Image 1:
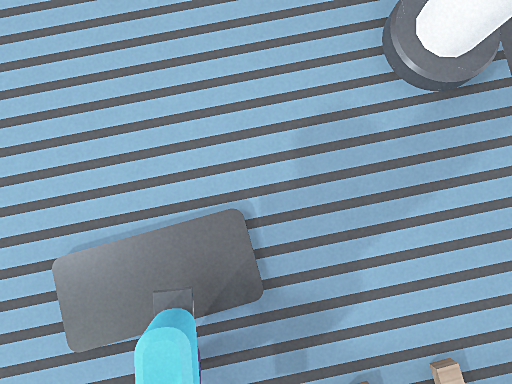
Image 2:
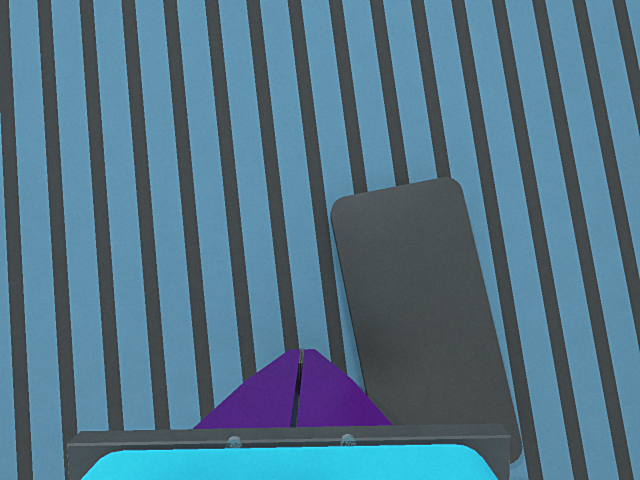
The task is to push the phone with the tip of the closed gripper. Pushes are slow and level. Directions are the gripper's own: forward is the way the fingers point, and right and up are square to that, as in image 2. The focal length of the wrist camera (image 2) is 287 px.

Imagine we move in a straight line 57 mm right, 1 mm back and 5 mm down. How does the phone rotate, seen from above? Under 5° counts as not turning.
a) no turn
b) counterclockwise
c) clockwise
b

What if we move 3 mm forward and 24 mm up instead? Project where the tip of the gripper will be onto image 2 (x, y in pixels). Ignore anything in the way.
(302, 318)
